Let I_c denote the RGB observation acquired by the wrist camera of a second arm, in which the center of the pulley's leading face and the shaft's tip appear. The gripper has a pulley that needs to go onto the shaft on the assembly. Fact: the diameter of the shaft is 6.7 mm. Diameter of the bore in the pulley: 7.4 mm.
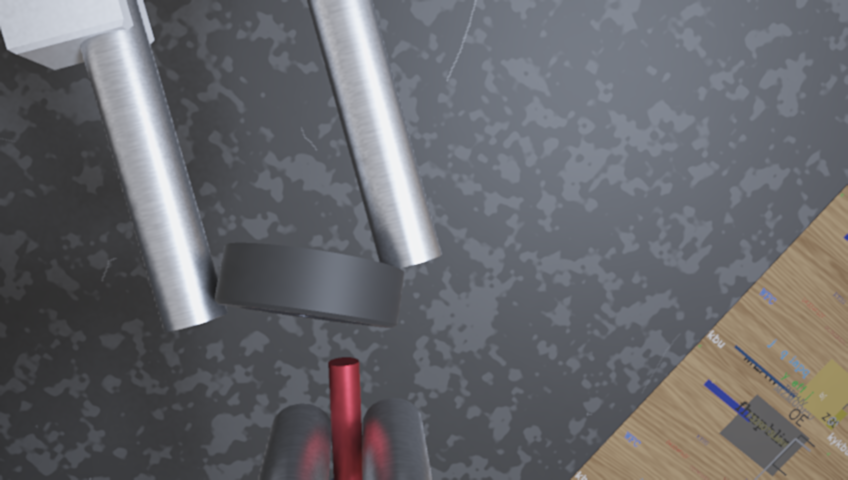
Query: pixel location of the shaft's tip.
(343, 361)
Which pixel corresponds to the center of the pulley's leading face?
(307, 316)
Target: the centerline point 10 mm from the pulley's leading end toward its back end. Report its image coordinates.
(314, 269)
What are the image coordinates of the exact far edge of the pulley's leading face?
(304, 318)
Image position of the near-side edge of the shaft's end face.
(344, 366)
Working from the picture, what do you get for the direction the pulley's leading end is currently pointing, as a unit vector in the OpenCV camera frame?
[-0.13, 0.98, -0.15]
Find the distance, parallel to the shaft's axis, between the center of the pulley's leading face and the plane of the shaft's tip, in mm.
10.2 mm
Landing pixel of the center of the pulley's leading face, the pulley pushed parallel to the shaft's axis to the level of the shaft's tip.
(309, 363)
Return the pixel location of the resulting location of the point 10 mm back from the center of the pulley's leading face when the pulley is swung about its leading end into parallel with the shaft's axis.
(304, 269)
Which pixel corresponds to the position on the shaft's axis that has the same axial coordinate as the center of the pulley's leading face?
(341, 315)
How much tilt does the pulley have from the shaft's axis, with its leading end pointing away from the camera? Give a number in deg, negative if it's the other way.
-14.9
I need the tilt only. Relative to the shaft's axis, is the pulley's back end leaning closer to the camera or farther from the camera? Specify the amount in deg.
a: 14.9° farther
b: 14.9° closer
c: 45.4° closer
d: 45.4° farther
a
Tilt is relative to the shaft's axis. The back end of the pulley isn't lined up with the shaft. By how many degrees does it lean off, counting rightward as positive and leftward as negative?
+11.5°
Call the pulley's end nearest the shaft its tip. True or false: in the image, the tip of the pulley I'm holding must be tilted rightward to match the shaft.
True
